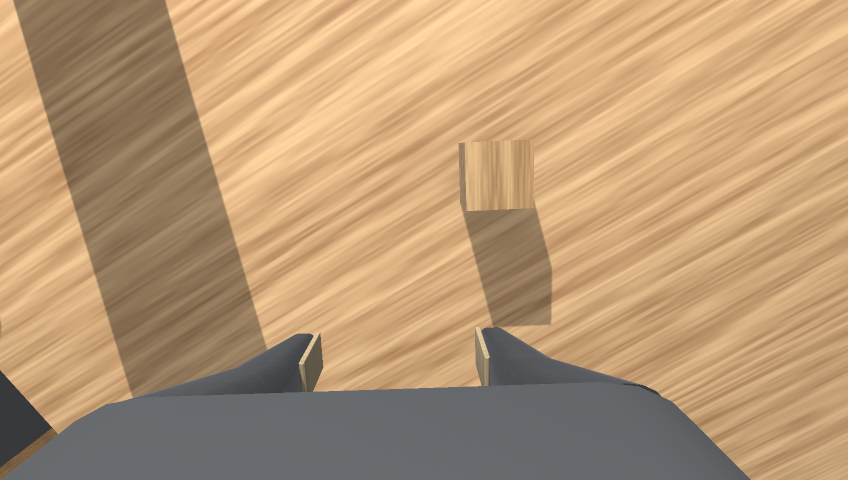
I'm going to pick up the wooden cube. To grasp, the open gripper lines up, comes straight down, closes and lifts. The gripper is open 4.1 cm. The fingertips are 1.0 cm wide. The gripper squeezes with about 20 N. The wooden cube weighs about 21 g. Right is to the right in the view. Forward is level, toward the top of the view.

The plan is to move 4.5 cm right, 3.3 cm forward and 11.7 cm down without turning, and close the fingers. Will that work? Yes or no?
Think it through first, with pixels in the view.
Open fingertips: [454, 187] and [533, 184]
Their height above the table: 1.5 cm
Way in: clear.
The fingers overlap it by 1.8 cm from their tips.
Width at the pads: 3.2 cm
Once gripped, the pads press on it head-on.
Weight: about 21 g
Center of mass: [493, 173], 0.6 cm horizontally from the middle of where it's gripped
The pads can hold that.
Answer: Yes
